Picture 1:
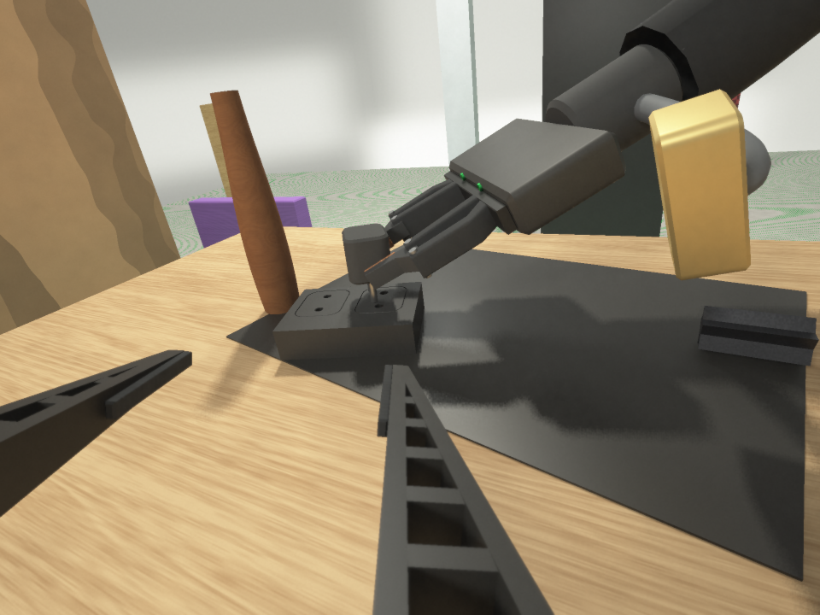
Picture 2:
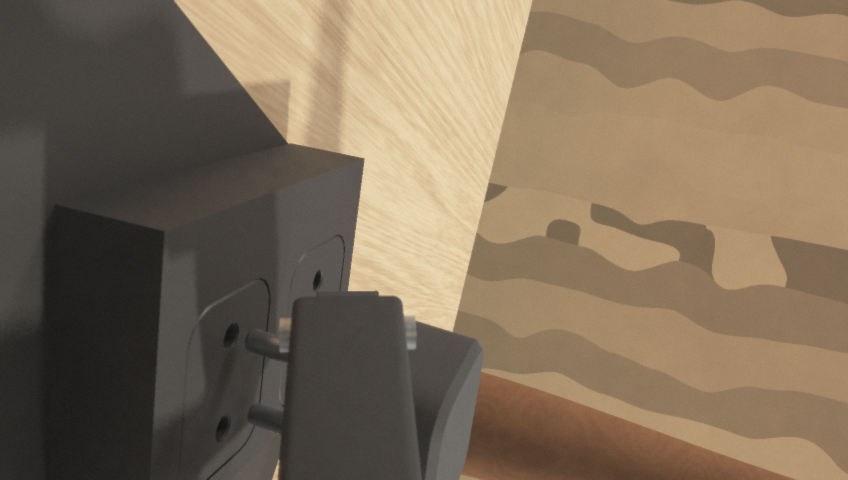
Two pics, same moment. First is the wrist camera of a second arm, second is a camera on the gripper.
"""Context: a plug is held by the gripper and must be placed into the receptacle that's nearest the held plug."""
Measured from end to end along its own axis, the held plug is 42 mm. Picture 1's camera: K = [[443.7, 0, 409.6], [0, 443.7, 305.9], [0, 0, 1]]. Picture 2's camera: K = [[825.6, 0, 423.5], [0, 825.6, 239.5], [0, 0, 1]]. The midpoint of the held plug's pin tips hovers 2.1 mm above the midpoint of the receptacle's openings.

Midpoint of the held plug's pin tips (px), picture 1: (373,296)
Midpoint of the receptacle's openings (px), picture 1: (381,299)
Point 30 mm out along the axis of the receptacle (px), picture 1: (374,254)
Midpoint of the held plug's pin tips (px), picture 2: (250,376)
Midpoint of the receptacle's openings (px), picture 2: (227,383)
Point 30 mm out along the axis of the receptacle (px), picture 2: (374,426)
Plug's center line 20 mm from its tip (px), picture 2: (343,409)
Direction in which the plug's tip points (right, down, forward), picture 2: [-0.93, -0.26, 0.25]
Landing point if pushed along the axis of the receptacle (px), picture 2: (241,374)
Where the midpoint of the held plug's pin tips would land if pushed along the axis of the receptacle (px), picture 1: (373,299)

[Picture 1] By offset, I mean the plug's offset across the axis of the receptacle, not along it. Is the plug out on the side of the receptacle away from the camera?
Yes

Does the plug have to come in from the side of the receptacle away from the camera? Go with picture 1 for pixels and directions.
Yes

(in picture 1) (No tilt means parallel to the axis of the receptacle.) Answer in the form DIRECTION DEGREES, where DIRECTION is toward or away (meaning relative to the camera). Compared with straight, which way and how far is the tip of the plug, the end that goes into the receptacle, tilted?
toward 2.4

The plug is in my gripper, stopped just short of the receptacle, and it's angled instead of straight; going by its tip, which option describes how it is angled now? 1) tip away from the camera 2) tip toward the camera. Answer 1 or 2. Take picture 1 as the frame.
2

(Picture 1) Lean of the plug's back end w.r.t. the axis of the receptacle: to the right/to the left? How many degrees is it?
1.5 deg right

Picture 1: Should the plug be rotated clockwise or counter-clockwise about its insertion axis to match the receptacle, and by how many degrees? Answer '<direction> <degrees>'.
clockwise 16.4
